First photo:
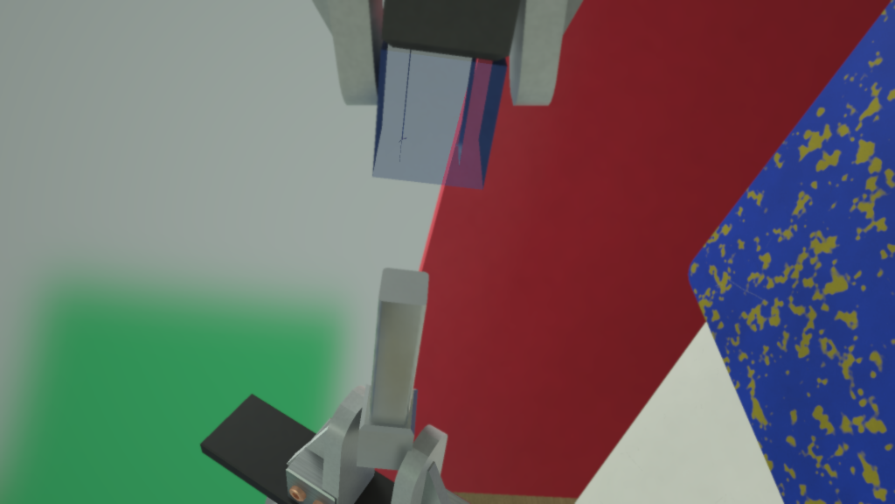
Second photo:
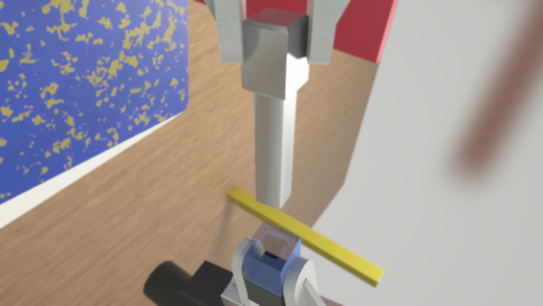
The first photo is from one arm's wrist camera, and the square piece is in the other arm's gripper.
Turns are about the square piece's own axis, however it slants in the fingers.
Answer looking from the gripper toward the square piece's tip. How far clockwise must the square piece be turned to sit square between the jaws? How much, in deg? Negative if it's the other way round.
-27.7
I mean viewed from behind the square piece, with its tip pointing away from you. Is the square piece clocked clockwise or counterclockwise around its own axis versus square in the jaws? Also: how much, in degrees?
Clockwise, 27.7°
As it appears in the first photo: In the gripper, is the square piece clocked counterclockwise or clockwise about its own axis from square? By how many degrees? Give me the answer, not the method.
Counterclockwise, 27.7°
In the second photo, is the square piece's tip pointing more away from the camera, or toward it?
Away
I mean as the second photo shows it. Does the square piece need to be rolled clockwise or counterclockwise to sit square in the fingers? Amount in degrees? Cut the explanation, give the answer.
Counterclockwise, 27.7°
